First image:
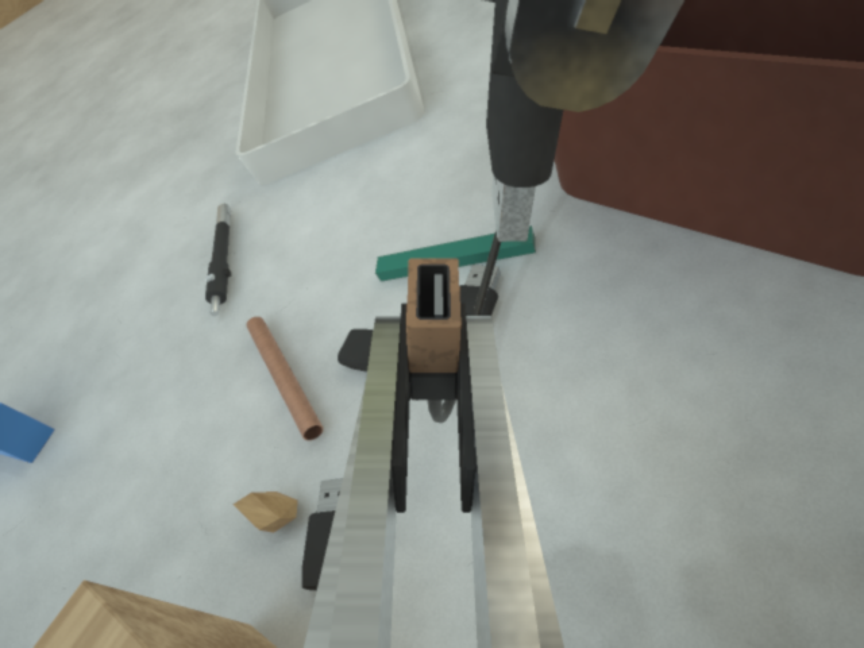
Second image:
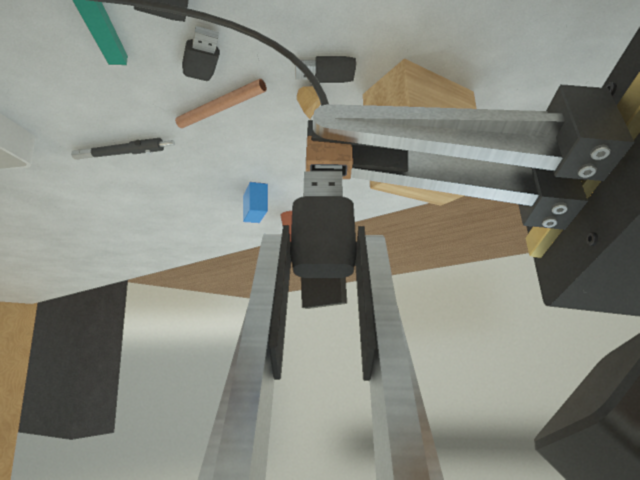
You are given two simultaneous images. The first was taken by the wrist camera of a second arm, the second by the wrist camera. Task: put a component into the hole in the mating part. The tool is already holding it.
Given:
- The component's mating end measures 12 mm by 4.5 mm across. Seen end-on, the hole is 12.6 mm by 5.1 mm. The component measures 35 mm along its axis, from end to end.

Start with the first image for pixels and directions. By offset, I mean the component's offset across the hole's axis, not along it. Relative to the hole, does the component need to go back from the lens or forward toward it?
Forward toward the lens, 3 mm.

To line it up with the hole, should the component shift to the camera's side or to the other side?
the camera's side

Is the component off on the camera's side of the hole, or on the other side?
the other side

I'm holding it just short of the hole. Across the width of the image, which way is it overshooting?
To the right.

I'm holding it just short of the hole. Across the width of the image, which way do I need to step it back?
To the left.
